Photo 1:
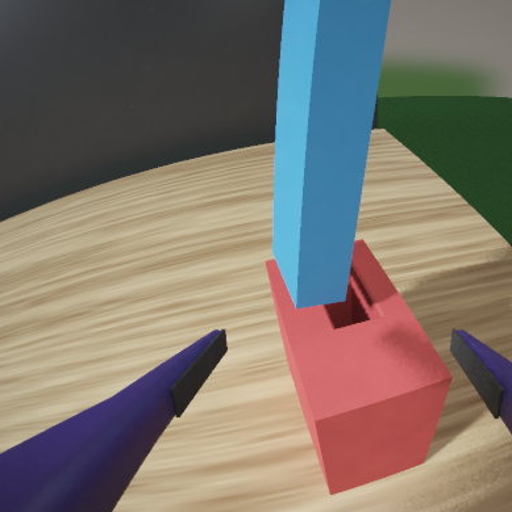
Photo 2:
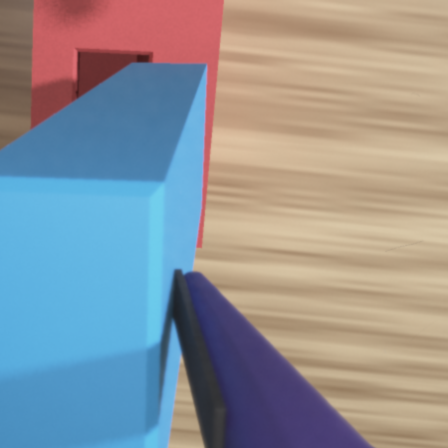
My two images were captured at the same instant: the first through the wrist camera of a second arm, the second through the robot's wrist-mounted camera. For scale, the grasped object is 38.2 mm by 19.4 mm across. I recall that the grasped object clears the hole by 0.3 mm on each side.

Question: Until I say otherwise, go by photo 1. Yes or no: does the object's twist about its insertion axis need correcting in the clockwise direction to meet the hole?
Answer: Yes

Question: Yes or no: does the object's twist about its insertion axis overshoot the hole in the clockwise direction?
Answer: No

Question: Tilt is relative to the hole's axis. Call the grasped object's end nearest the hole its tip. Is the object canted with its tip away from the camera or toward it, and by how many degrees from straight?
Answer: Tip toward the camera, 2°

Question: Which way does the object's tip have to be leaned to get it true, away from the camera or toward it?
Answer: Away

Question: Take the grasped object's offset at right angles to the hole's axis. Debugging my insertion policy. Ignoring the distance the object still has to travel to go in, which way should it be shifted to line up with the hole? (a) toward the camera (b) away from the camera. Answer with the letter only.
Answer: b

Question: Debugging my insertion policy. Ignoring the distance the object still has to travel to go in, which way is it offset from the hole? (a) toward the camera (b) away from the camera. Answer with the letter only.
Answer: a

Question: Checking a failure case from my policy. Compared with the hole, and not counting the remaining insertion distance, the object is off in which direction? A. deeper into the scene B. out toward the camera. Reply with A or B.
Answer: B

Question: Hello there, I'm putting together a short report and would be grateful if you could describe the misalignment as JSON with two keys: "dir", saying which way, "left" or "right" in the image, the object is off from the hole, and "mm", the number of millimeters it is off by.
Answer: {"dir": "left", "mm": 15}

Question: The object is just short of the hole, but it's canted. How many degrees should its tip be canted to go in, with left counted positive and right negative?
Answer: -9°
